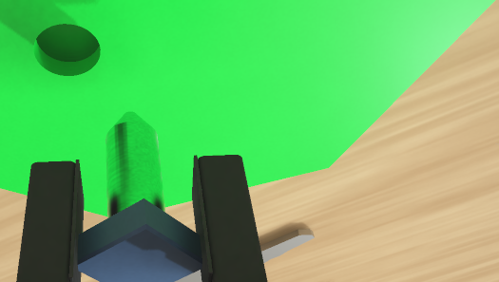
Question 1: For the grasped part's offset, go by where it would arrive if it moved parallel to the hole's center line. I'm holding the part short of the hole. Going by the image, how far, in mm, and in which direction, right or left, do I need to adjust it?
13.3 mm, left
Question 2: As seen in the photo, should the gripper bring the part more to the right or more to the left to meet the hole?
It should bring it more to the left.
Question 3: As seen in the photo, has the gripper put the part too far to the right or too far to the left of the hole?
It has put it too far to the right.
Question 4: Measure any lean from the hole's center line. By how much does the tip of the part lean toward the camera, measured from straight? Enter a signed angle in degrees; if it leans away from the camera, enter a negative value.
2°
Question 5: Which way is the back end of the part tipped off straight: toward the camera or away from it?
The back end is tipped away from the camera.
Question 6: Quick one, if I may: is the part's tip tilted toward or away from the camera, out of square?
Toward
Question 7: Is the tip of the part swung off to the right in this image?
No.
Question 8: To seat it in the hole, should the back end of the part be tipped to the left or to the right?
left
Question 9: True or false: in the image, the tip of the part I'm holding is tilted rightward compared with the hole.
False
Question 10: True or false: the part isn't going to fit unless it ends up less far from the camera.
True
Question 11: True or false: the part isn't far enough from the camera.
False
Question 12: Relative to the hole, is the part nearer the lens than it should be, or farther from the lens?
Farther
